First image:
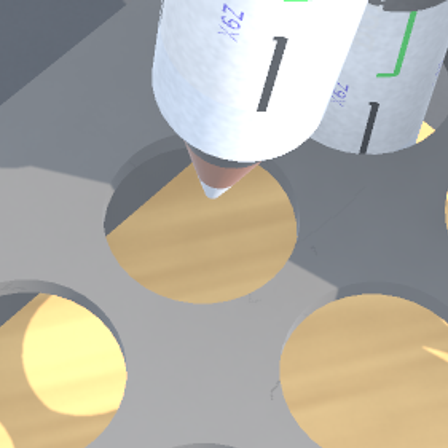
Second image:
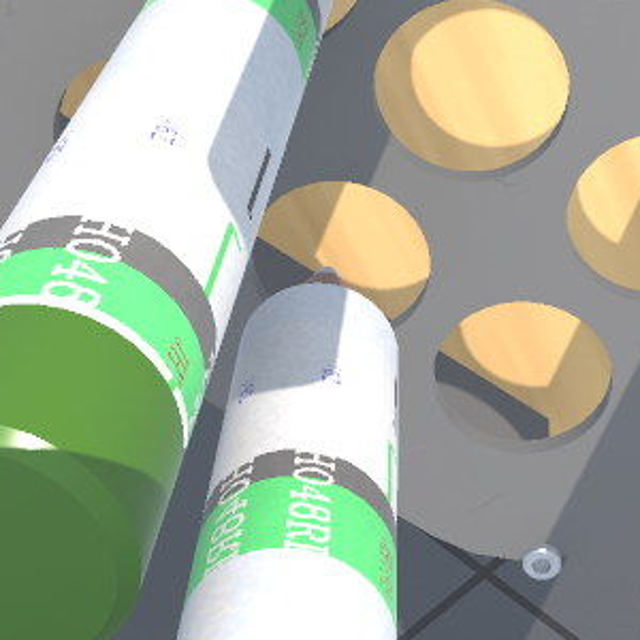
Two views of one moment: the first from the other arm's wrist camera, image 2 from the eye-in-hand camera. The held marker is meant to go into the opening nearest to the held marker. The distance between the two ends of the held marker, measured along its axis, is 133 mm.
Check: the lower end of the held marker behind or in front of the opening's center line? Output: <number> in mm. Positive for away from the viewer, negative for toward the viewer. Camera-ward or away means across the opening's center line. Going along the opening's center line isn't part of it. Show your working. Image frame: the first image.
The first image: leading end at (212, 191), opening at (201, 215)
The second image: leading end at (327, 272), opening at (338, 264)
Let g be the gap along the axis, d the offset away from the first image's camera, and s the offset to the right in the first image
s ≈ 1.0 mm
In the first image it looks 2.5 mm out along the axis: 0.52 g + 0.85 d - 0.01 s = 2.5
In the second image it looks -1.0 mm across the axis (right is positive): -0.95 d - 0.31 s = -1.0
Solving: g = 3.6 mm, d = 0.7 mm
Final answer: +0.7
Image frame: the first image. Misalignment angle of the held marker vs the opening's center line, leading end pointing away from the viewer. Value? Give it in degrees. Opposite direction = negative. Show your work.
Leading end at (212, 191)
20 mm back along its center line: (239, 86)
If it were straight, that would be at (223, 69)
The difference has a component of 14.5 px toward the viewer
At about 9.29 px/mm, that's 14.5 / 9.29 = 1.6 mm
Its back end leans asin(1.6 / 20) = 5° that way, so its leading end points away from the viewer
Final answer: +5
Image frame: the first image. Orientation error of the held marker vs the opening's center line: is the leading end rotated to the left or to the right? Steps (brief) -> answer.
Leading end at (212, 191)
20 mm back along its center line: (239, 86)
If it were straight, that would be at (223, 69)
The difference has a component of 17.9 px to the right
At about 11.15 px/mm, that's 17.9 / 11.15 = 1.6 mm
Its back end leans asin(1.6 / 20) = 5° that way, so its leading end points to the left
Final answer: left
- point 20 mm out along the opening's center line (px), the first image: (210, 100)
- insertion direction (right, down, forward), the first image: [-0.01, 0.34, 0.94]
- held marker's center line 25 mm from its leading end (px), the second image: (316, 374)
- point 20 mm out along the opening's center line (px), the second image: (318, 355)
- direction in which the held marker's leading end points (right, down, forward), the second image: [0.05, -0.41, 0.91]
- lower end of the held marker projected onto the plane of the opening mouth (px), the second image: (331, 257)
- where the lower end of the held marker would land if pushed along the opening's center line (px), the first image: (210, 210)
